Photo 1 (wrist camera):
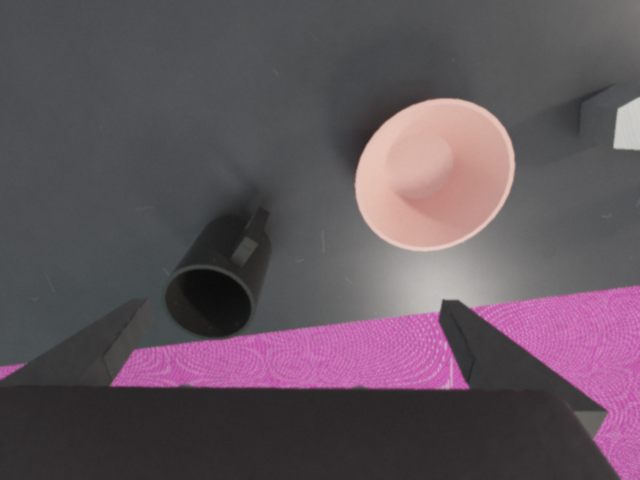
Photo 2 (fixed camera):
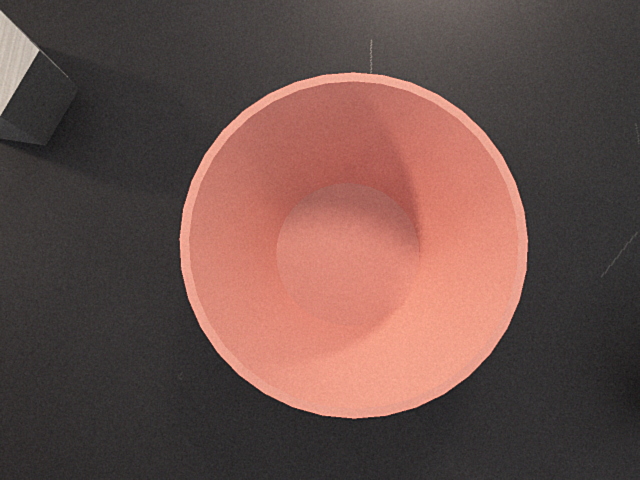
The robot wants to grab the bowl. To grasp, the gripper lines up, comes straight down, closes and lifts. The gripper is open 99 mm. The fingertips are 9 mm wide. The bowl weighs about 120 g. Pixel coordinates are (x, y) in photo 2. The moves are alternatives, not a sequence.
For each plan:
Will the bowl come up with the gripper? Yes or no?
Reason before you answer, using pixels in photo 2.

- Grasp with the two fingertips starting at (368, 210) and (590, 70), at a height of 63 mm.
Way in: clear.
Between the pads: nothing. They close 9 mm short of it.
Answer: No

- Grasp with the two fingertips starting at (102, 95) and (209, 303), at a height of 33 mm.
Way in: a finger hits the bowl at (193, 306).
Answer: No
